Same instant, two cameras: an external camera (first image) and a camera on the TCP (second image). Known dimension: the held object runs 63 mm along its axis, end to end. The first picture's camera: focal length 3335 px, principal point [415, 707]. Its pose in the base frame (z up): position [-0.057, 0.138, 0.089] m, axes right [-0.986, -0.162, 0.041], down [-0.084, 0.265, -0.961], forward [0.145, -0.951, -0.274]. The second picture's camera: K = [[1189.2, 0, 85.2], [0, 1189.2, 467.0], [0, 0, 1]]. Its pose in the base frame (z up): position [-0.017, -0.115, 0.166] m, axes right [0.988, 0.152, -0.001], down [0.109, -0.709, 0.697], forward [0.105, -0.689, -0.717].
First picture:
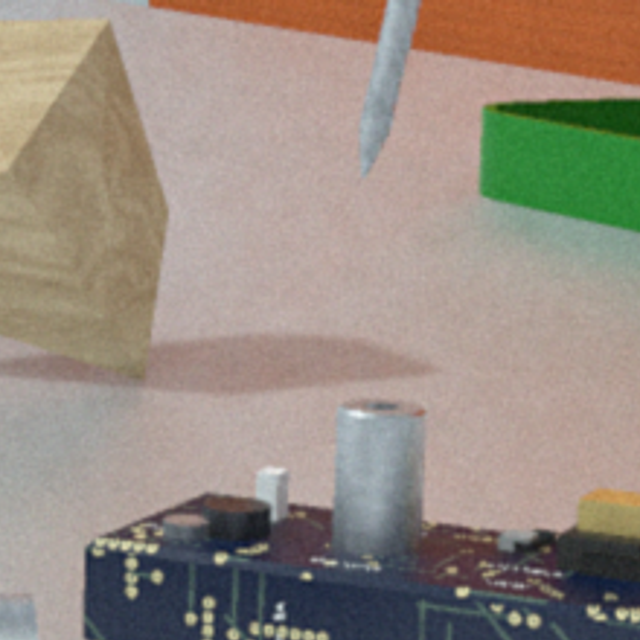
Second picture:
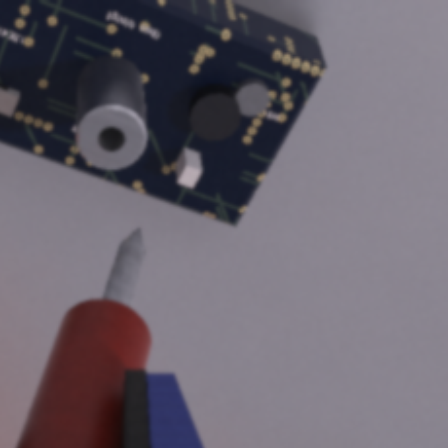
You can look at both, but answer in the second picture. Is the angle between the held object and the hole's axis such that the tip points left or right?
Right
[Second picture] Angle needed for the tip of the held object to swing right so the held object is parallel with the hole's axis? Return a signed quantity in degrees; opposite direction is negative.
-11
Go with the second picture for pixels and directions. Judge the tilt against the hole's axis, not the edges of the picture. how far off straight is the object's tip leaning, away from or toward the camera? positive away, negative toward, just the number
+2°
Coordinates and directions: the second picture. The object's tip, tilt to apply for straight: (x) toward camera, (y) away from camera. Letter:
x
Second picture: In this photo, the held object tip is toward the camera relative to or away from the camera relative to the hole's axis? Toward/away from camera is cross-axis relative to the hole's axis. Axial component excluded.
Toward
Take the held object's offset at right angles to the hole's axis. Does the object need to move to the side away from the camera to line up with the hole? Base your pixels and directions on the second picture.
Yes
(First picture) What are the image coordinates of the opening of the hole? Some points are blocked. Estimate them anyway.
[382, 406]
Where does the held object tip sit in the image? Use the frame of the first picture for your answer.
[363, 178]
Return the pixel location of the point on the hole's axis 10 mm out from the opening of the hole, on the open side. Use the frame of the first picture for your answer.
[385, 308]
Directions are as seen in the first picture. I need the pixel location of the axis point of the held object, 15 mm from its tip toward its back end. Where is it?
[398, 28]
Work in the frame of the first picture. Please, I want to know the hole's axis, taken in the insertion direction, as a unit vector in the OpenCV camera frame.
[-0.04, 0.96, 0.27]
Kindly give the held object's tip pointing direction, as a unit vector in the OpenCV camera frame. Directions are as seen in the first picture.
[-0.23, 0.93, 0.29]
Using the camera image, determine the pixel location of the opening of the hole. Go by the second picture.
[111, 139]
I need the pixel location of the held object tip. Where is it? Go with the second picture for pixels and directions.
[138, 229]
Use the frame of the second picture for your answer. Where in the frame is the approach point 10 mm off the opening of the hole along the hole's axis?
[112, 179]
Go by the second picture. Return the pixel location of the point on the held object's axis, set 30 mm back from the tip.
[88, 391]
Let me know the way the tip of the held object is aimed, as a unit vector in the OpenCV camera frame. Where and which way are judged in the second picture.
[0.19, -0.66, 0.72]
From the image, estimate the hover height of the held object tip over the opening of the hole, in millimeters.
23 mm
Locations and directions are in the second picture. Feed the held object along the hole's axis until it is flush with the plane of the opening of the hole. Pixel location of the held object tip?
[133, 129]
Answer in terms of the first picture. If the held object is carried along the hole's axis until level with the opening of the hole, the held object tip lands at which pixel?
[354, 407]
